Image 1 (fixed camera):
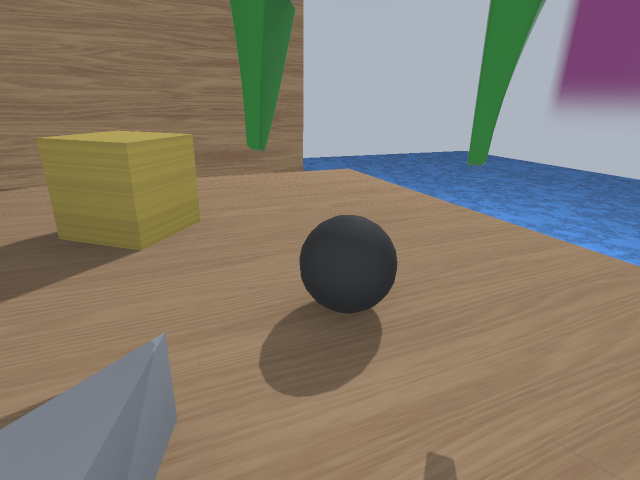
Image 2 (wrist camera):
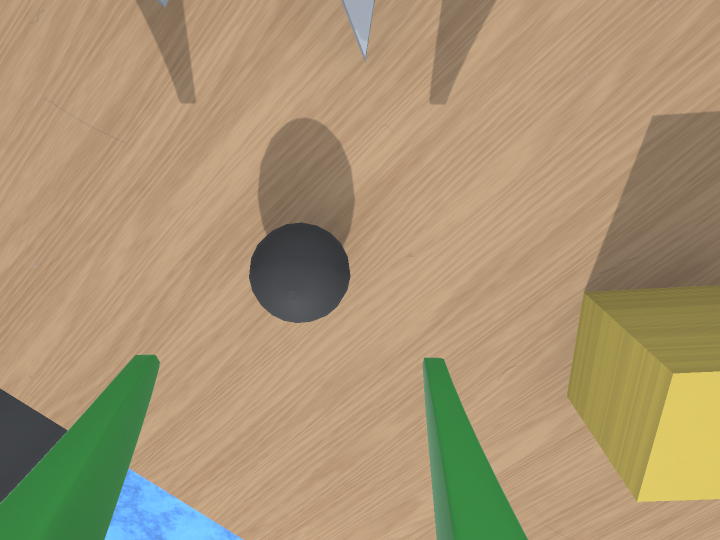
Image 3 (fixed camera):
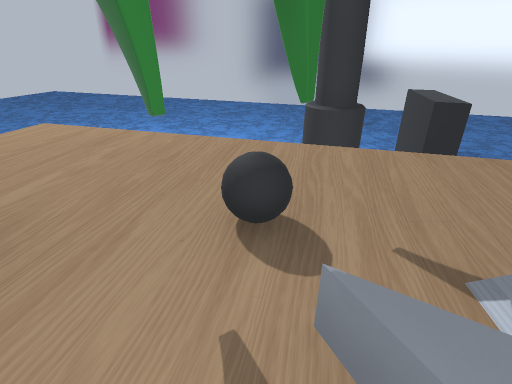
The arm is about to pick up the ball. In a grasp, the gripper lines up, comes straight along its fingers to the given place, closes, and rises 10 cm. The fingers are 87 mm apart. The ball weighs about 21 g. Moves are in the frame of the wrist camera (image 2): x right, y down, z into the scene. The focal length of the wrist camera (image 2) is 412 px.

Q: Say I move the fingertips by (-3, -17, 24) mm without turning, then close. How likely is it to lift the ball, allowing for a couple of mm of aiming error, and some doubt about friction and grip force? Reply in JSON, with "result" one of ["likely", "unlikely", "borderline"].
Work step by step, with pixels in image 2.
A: Open fingertips: (181, 302) and (406, 304)
Their height above the table: 35 mm
Way in: clear.
The fingers overlap it by 5 mm from their tips.
They meet a corner or a slope.
That's too steep for friction to hold.
Answer: {"result": "unlikely"}

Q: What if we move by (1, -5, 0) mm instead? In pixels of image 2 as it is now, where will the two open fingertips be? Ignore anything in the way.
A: (160, 342) and (425, 345)

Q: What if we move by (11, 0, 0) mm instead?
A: (191, 358) and (456, 361)
